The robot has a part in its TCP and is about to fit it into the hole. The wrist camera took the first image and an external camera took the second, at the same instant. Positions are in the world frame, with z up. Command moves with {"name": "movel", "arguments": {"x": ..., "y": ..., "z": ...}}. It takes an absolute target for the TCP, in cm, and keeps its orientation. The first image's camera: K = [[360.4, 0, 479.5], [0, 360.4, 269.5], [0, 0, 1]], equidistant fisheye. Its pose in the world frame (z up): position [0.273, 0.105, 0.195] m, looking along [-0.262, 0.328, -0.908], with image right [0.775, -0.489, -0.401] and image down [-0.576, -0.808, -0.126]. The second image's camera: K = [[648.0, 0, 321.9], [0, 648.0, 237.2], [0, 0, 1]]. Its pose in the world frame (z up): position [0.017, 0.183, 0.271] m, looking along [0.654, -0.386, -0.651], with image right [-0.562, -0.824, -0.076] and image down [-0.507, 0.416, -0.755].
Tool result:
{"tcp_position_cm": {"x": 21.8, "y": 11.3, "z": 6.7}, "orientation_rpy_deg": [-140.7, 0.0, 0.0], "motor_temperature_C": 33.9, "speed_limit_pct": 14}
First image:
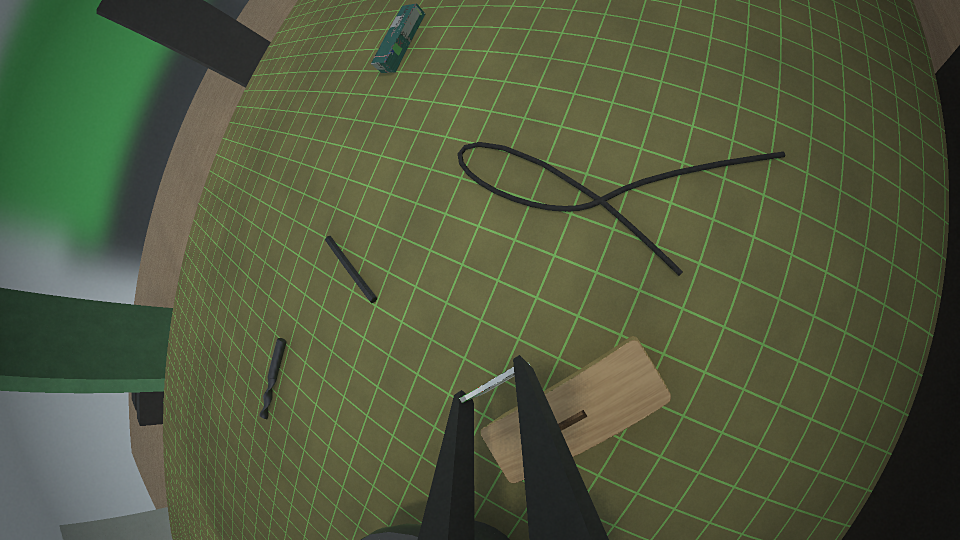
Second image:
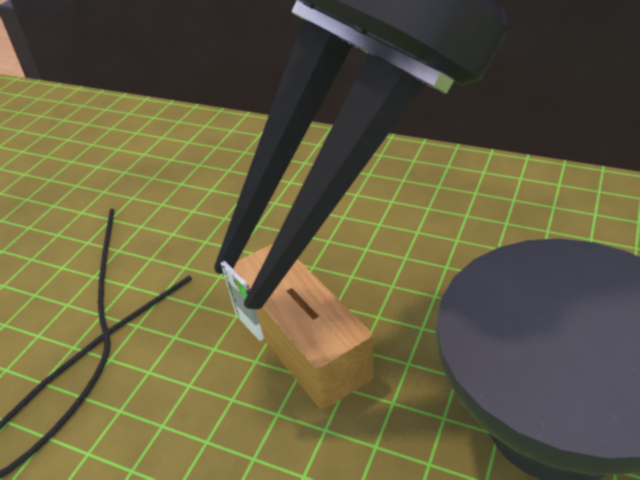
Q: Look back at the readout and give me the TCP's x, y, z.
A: {"x": 21.8, "y": 11.3, "z": 6.7}

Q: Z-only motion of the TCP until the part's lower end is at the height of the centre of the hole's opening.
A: {"name": "movel", "arguments": {"x": 21.8, "y": 11.3, "z": 5.6}}

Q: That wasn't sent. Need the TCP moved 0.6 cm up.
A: {"name": "movel", "arguments": {"x": 21.8, "y": 11.3, "z": 7.3}}

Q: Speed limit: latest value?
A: 14%
